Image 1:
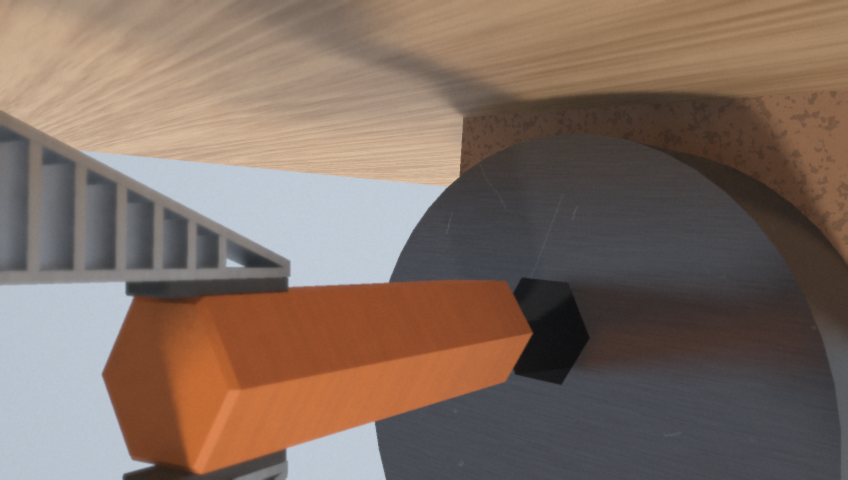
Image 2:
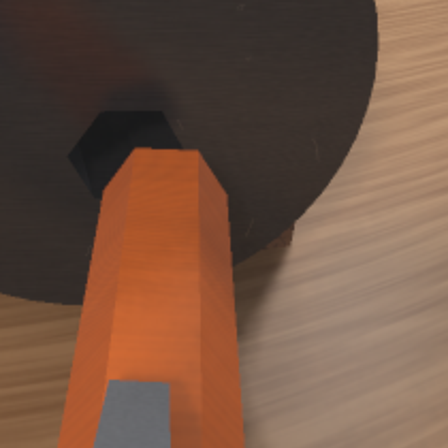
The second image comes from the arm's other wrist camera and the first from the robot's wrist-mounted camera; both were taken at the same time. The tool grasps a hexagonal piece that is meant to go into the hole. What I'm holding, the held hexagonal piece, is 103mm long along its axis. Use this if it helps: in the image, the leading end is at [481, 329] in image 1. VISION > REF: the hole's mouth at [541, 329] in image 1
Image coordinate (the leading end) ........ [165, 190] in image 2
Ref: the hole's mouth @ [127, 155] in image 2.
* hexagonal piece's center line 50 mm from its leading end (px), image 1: [369, 347]
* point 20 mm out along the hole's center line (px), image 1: [490, 333]
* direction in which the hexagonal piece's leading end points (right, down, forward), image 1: [0.51, 0.02, 0.86]
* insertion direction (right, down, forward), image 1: [0.71, 0.04, 0.70]
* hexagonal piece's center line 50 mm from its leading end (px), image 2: [157, 327]
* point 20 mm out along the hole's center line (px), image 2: [144, 198]
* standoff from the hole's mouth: 17.0 mm
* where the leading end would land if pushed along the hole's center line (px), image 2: [149, 155]
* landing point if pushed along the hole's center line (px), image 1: [523, 326]

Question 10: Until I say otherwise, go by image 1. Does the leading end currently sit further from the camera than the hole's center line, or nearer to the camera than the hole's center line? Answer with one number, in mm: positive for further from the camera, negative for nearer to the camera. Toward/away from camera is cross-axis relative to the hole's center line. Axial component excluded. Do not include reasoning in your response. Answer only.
5.6

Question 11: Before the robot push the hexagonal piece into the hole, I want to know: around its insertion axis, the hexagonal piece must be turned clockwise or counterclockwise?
Clockwise

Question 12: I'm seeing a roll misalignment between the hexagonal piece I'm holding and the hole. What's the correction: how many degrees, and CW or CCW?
3.7° CW

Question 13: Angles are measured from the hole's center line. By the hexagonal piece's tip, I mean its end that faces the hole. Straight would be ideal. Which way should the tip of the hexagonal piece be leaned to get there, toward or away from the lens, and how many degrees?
Toward the lens, 14.8°

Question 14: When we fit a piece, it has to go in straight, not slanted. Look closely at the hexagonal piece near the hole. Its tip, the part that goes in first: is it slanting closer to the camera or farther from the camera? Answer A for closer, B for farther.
B

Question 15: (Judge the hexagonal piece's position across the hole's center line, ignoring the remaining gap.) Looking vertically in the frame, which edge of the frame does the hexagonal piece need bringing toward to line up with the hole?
The bottom edge

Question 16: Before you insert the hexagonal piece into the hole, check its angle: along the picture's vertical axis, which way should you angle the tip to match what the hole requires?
Down

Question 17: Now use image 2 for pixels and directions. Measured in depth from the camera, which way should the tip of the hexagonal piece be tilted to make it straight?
Toward the camera

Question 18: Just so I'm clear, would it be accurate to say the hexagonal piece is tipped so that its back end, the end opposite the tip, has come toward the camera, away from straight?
Yes

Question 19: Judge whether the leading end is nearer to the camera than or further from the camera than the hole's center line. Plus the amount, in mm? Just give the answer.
further, 2.3 mm

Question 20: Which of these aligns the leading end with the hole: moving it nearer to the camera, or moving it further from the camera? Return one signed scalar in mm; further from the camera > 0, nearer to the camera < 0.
-2.3

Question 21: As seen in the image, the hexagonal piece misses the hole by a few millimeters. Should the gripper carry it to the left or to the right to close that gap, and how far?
To the left, 5.2 mm

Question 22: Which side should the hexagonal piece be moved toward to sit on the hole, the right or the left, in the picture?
left
